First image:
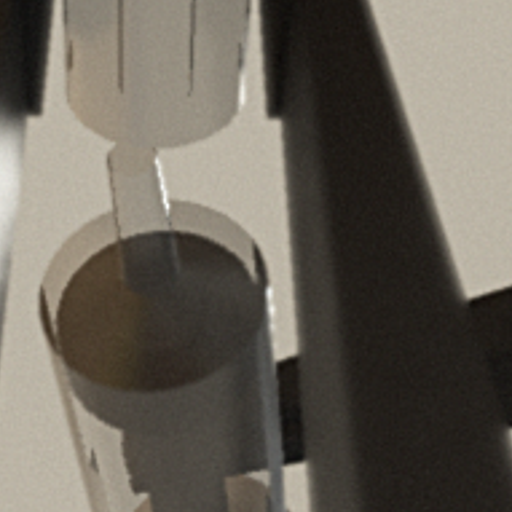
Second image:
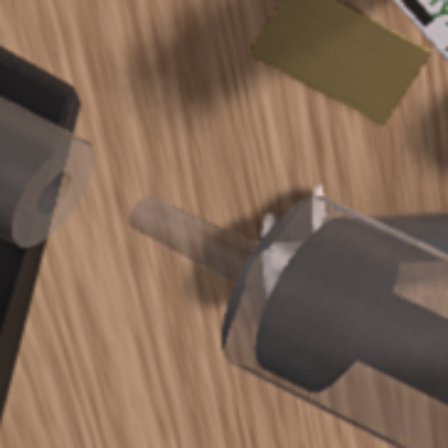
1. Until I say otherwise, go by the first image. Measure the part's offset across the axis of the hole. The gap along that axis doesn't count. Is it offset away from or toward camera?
Away
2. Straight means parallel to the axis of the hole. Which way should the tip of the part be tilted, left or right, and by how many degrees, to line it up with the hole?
Right, 6 degrees
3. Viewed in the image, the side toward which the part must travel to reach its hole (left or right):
Right
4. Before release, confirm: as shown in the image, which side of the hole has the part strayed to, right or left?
Left
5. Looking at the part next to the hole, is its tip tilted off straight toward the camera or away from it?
Its tip is tilted off toward the camera.
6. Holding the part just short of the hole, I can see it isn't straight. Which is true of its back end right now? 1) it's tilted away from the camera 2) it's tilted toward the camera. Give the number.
1
